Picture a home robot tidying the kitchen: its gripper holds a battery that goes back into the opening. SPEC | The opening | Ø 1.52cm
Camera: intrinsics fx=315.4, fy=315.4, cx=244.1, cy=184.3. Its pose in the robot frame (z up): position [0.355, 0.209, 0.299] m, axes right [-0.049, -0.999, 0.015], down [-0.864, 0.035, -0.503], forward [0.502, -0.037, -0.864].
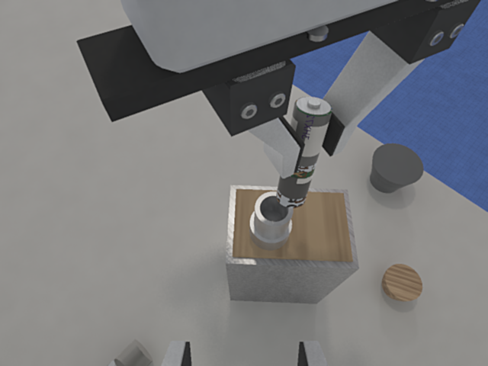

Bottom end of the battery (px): [290, 197]
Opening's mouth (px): [274, 208]
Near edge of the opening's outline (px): [270, 221]
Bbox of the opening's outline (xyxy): [259, 195, 288, 221]
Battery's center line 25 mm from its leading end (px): [300, 157]
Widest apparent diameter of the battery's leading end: 30 px
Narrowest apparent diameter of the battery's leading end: 21 px
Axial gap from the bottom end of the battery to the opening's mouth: 13.4 mm
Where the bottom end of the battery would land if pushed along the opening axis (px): [286, 209]
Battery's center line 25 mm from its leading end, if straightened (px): [298, 169]
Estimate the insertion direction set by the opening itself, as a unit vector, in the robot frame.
[0.00, 0.00, -1.00]
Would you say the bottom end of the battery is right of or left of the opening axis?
Right
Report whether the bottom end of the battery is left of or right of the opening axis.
Right
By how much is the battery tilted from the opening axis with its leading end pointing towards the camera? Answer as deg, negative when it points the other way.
16
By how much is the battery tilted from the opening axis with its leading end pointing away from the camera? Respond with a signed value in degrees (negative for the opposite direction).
-16
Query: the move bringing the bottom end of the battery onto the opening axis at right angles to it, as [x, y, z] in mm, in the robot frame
[1.1, 6.6, 0.0]
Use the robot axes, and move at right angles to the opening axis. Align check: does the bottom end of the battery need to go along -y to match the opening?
No
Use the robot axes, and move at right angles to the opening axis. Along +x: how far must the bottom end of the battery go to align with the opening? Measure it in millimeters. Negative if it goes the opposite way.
1.1
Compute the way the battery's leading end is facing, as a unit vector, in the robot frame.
[-0.27, 0.07, -0.96]
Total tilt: 16 degrees
